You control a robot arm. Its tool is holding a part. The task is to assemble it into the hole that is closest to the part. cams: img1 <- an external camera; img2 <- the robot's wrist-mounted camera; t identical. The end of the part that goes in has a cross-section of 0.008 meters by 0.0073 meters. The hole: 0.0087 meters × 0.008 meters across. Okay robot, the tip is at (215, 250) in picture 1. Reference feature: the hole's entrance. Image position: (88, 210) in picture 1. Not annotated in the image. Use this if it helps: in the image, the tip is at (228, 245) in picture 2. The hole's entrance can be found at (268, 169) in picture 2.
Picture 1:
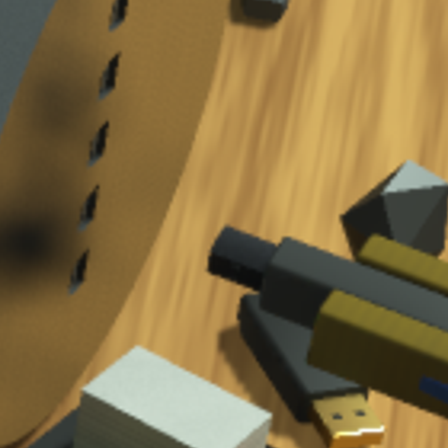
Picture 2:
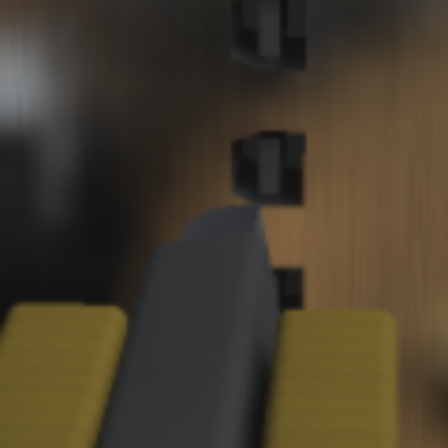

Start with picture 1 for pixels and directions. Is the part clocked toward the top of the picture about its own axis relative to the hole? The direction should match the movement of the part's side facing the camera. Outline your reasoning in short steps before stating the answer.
Across its tip, its midline runs from (207, 261) to (222, 239)
Matched to the hole, that would run from (208, 259) to (221, 241)
So it's rolled about 9° toward the bottom of the picture
Final answer: No
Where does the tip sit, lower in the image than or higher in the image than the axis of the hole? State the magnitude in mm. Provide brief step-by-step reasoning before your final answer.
Tip at (215, 250), hole at (88, 210)
Gap along the axis ≈ 27.9 mm
Pushed straight in, it lands at (86, 202)
Its miss has a component of 7.0 px toward the top of the picture
Scale that way ≈ 5.05 px/mm
Offset = 7.0 / 5.05 = 1.4 mm
Final answer: Higher, 1.4 mm
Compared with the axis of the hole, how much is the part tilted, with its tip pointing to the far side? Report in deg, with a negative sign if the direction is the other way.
-2
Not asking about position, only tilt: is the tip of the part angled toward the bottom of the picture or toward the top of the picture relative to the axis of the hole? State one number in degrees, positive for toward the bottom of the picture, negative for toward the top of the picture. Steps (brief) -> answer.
Tip at (215, 250)
20 mm back along its center line: (309, 286)
If it were straight, that would be at (308, 285)
The difference has a component of 1.1 px toward the bottom of the picture
At about 5.17 px/mm, that's 1.1 / 5.17 = 0.2 mm
Its back end leans asin(0.2 / 20) = 1° that way, so its tip points toward the top of the picture
Final answer: -1
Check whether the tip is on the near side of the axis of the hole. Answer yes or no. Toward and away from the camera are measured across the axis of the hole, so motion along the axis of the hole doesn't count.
Yes
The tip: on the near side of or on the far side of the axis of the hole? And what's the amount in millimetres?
Near side, 2.9 mm
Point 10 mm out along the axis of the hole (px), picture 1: (133, 227)
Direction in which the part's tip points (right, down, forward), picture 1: [-0.90, -0.36, 0.26]
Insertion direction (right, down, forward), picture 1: [-0.89, -0.35, 0.29]
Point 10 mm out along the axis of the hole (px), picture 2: (260, 203)
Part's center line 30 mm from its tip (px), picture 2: (197, 404)
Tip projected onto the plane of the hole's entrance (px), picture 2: (254, 144)
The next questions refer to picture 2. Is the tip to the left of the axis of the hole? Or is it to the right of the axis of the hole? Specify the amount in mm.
Left, 2.1 mm
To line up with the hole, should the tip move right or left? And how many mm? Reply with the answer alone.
Right, 2.1 mm
